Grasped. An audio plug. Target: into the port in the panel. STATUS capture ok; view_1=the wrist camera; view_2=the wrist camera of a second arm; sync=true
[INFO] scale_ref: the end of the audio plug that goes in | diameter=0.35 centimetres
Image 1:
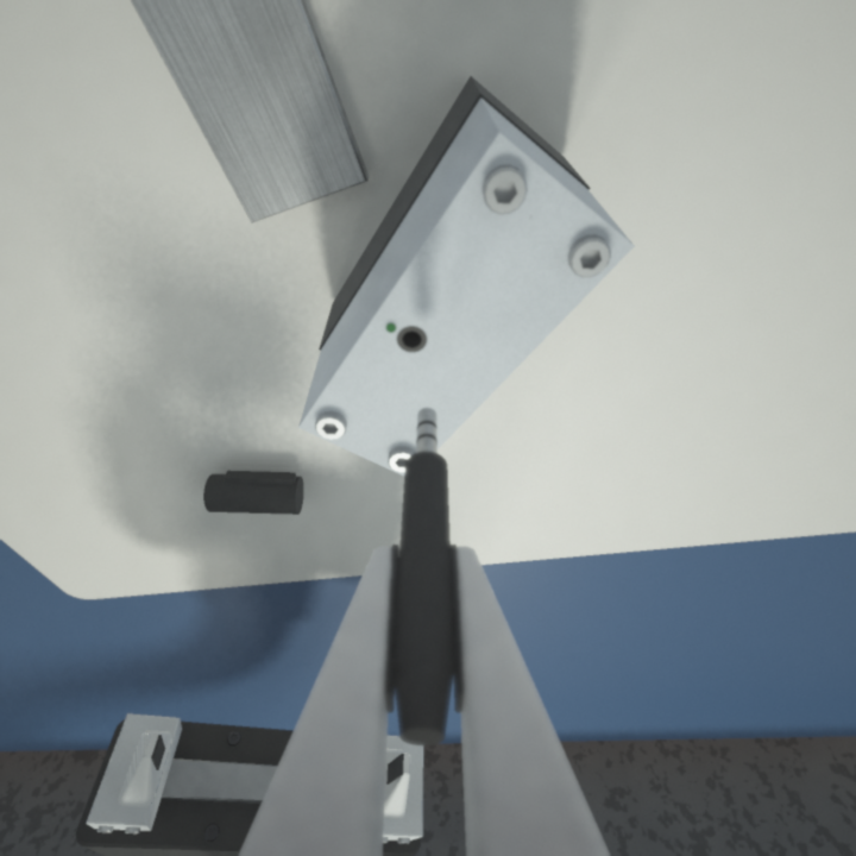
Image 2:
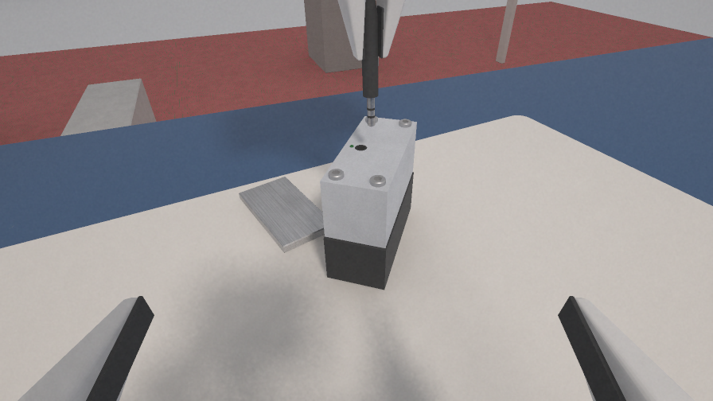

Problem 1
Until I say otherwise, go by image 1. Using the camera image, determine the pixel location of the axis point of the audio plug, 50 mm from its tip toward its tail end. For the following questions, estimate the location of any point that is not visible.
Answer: (422, 709)
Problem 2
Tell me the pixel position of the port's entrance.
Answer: (411, 339)
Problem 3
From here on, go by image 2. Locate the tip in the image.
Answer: (371, 125)
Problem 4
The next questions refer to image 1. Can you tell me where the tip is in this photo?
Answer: (427, 413)
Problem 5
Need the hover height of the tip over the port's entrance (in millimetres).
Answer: 14.3 mm
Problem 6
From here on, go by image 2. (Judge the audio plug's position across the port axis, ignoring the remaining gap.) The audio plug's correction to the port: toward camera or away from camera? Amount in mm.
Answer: Away from camera, 5.5 mm.
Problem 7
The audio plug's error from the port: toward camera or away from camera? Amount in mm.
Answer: Toward camera, 5.5 mm.
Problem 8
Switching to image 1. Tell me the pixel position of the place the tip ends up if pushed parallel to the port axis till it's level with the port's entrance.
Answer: (426, 368)
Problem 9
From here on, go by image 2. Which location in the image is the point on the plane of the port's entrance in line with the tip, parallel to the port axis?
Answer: (371, 153)
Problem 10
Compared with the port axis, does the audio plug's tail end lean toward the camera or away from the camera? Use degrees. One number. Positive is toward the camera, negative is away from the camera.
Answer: -1.9
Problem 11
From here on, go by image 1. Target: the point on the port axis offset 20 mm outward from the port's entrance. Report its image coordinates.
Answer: (409, 403)
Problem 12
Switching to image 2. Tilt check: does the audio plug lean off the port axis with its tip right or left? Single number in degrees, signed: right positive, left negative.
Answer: +1.4
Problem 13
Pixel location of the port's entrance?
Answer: (360, 147)
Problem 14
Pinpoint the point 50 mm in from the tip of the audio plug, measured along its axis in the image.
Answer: (368, 2)
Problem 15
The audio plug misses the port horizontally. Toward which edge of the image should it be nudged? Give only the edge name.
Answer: left
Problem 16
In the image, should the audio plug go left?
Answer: Yes
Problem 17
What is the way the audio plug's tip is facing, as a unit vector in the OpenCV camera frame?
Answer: [0.04, 0.82, 0.57]
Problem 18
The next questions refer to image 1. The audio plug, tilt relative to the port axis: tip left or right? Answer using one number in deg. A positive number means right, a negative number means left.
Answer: +0.8
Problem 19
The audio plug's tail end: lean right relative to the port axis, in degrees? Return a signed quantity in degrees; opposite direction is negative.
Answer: -0.8
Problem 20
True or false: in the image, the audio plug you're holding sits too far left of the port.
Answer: False
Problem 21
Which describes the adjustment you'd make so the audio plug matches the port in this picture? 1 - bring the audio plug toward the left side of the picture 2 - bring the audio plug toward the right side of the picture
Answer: 1
